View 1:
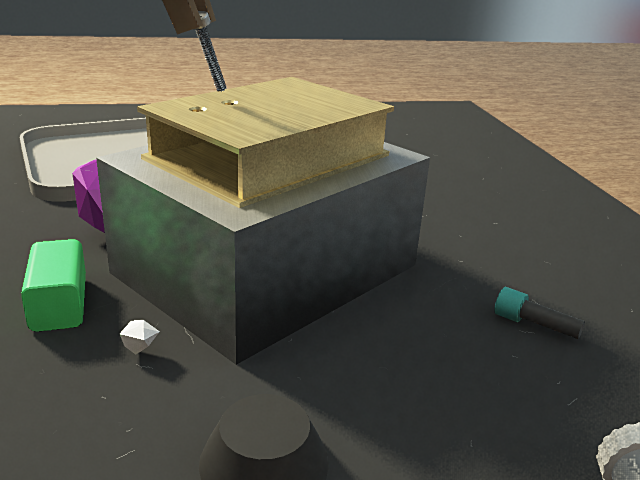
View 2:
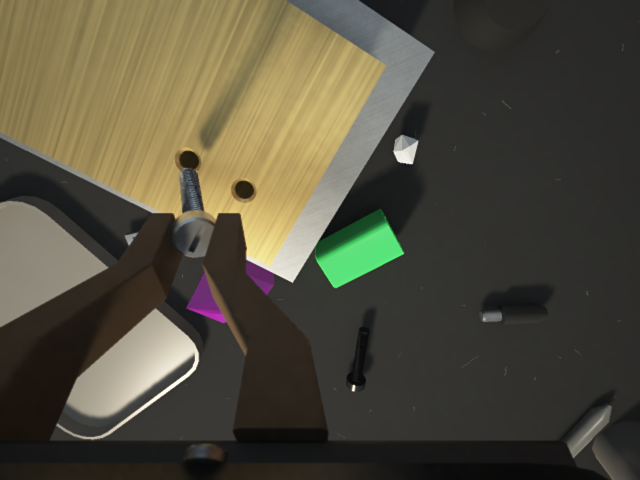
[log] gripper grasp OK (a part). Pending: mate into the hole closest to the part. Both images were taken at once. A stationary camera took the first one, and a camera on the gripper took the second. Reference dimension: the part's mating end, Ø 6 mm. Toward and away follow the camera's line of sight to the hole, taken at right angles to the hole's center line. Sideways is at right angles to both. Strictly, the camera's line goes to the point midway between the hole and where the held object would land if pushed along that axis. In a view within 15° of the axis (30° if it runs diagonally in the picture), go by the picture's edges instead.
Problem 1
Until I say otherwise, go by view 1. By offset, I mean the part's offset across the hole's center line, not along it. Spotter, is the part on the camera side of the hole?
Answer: Yes

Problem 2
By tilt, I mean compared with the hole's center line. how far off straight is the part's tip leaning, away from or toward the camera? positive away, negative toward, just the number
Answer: +15°

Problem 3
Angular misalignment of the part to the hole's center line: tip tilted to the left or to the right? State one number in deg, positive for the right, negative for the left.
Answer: 16

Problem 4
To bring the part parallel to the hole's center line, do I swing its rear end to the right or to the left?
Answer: Right

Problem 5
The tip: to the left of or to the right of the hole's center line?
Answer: Left

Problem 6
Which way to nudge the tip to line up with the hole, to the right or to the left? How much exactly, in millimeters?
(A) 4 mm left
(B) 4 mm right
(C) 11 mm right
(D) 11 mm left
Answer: B

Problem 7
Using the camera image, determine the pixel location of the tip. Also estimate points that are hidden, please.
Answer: (221, 89)

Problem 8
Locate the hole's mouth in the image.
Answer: (229, 102)

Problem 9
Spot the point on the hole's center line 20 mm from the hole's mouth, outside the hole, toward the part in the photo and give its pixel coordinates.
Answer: (229, 65)

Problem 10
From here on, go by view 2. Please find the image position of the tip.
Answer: (188, 175)

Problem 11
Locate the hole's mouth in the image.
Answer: (188, 160)

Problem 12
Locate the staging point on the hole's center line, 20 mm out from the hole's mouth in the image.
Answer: (166, 173)

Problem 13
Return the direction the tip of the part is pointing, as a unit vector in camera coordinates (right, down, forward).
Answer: [-0.33, -0.49, 0.81]

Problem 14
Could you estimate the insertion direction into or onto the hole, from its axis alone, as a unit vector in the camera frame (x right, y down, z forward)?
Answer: [0.00, -0.36, 0.93]

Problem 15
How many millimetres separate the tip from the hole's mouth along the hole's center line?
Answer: 7 mm

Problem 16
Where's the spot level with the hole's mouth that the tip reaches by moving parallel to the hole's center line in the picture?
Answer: (195, 171)

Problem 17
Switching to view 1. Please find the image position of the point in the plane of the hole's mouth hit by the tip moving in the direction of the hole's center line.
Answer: (222, 102)
